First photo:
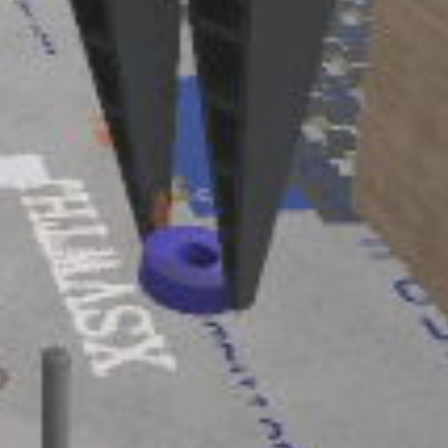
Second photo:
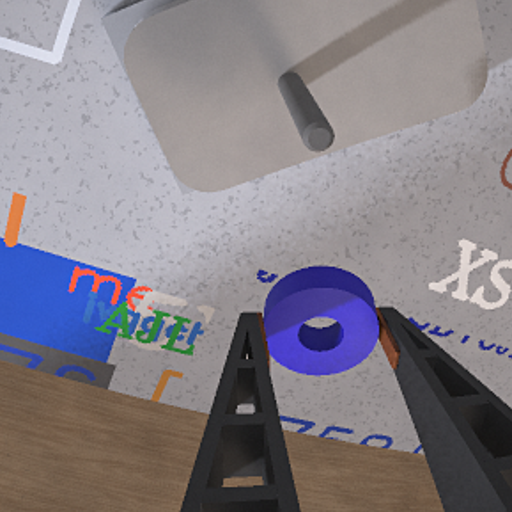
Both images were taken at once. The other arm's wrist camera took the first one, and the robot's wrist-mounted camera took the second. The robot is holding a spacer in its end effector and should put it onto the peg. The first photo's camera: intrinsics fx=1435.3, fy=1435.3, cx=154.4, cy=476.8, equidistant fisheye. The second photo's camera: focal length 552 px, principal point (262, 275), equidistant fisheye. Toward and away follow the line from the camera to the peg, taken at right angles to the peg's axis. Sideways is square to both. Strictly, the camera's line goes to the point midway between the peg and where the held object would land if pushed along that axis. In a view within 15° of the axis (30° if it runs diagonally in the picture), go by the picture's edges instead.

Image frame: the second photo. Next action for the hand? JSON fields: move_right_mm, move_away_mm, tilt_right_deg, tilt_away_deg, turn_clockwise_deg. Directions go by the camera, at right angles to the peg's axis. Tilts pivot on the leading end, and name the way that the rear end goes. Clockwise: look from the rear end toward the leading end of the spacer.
{"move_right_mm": 13.4, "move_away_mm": -41.1, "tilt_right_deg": 8, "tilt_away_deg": 3, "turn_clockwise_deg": 0}
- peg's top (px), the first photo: (55, 351)
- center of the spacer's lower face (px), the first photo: (192, 284)
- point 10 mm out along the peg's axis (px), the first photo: (55, 314)
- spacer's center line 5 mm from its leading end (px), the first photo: (195, 267)
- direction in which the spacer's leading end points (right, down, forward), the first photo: [-0.13, 0.73, 0.67]
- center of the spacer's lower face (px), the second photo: (319, 311)
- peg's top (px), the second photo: (319, 138)
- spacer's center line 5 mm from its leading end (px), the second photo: (320, 324)
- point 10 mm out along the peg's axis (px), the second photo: (329, 157)
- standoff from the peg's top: 4.2 mm
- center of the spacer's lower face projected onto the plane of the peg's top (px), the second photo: (316, 300)
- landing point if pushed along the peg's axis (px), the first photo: (191, 298)
